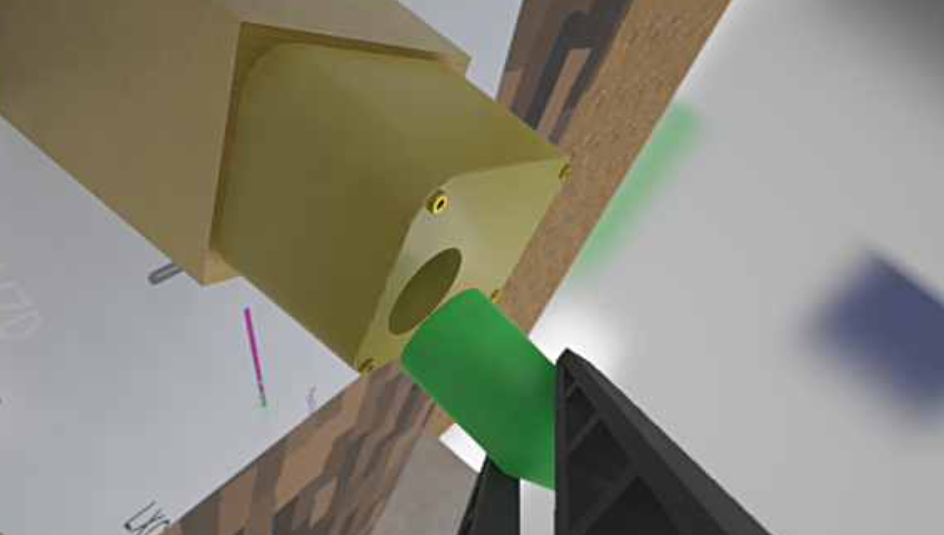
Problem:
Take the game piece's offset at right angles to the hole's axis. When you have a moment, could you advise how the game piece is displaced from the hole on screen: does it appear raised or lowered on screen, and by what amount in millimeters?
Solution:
Lowered, 5 mm
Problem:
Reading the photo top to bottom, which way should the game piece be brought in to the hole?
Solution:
Toward the top
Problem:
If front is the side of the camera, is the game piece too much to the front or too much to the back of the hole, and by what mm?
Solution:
Too much to the front, 12 mm.
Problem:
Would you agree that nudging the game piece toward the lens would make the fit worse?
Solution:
Yes
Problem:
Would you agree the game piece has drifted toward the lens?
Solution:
Yes
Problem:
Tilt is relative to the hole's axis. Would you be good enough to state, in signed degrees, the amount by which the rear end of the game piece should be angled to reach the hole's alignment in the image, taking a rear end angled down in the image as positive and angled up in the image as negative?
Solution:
-5.9°
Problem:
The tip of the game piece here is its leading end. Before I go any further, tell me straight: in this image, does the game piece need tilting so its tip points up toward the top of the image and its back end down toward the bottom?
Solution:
No
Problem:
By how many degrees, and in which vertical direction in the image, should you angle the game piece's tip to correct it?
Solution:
5.9° down
